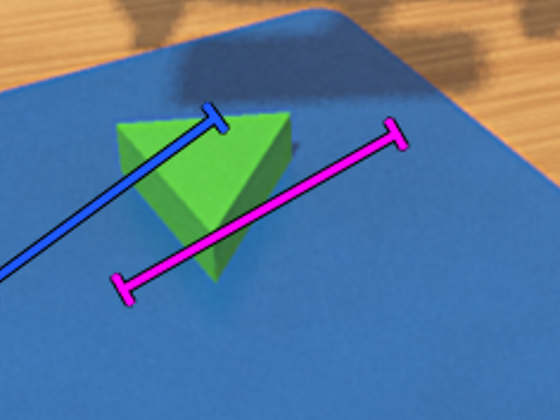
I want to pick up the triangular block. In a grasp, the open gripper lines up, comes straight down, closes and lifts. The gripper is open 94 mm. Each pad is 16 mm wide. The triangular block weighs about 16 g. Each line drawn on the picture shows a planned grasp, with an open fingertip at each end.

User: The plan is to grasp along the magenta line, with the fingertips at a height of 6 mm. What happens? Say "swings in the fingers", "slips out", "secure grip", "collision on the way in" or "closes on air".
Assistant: secure grip
